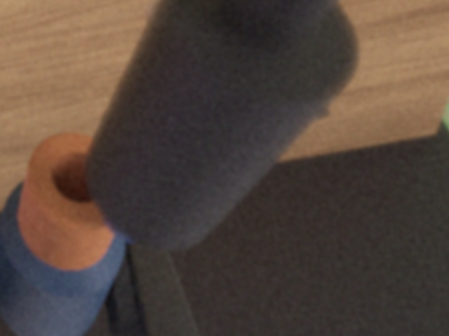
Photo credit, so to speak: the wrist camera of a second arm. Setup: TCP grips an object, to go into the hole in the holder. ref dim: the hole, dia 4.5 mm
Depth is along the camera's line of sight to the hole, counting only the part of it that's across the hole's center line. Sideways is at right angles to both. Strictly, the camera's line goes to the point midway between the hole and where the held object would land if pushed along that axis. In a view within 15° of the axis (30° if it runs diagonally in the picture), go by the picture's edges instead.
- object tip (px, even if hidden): (125,218)
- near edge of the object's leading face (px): (118,237)
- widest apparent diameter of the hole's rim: 58 px
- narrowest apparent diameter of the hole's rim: 49 px

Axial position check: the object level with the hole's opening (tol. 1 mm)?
yes
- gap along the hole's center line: 1 mm
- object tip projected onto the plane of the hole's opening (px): (123,222)

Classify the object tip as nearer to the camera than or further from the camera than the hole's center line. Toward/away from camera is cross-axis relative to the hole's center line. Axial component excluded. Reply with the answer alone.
nearer

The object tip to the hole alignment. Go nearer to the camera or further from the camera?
further

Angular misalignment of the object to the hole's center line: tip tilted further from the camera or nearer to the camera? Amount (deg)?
1° further

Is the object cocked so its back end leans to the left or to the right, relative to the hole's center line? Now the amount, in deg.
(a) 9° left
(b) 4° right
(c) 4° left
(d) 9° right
b

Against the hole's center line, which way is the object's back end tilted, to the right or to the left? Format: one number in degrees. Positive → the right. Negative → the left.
4
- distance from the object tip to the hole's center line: 5 mm
